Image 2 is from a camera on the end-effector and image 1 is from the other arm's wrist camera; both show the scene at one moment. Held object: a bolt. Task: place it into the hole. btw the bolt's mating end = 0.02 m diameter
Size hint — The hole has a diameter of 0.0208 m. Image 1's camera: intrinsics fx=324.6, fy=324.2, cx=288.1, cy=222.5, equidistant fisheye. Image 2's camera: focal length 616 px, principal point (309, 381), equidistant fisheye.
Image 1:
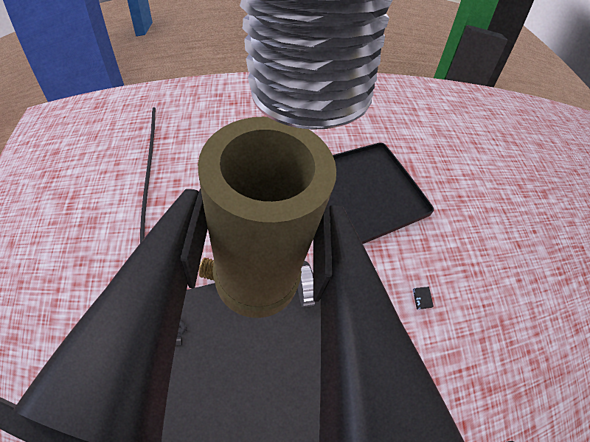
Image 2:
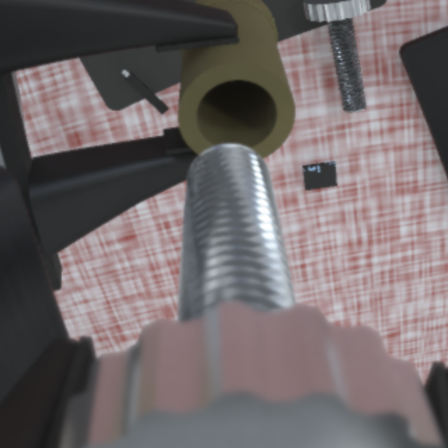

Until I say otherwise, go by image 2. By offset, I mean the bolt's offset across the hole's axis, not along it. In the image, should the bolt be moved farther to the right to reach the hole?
Yes
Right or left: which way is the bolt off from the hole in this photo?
It's off to the left.
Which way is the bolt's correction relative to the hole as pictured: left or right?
Right
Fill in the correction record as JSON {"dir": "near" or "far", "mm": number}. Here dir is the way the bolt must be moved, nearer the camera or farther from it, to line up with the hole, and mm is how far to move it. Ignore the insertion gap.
{"dir": "near", "mm": 5.5}
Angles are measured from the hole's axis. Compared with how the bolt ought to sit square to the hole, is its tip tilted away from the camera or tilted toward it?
Away from the camera
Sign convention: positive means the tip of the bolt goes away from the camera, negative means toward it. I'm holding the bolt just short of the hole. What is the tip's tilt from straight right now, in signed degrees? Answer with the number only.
7
